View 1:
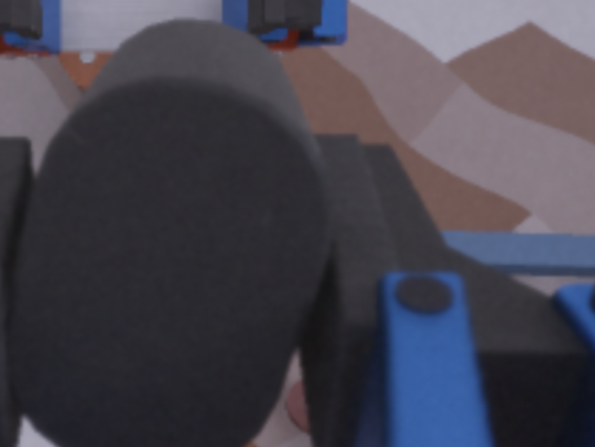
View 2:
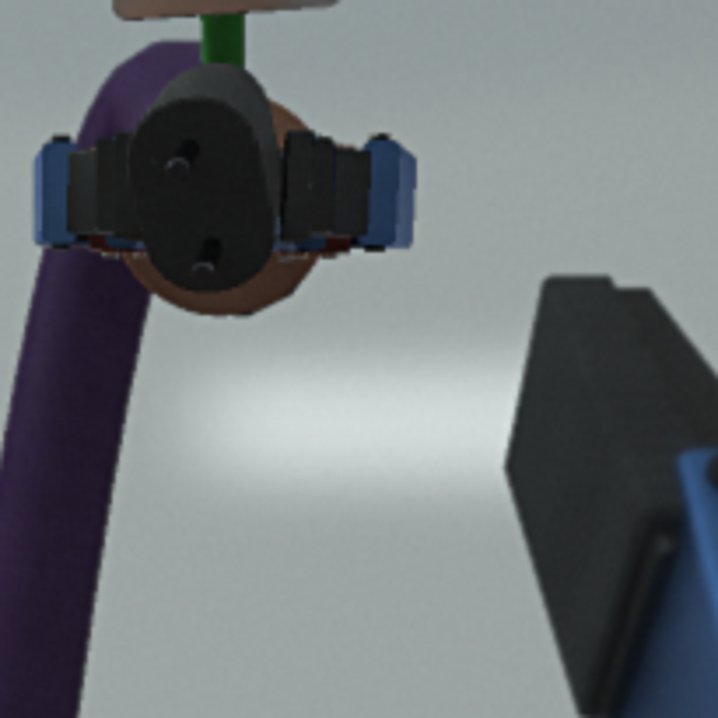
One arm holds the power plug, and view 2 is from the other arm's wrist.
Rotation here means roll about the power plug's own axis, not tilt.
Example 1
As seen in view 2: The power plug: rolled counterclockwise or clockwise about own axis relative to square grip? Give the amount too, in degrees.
14° counterclockwise
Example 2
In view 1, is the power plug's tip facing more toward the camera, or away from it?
Away
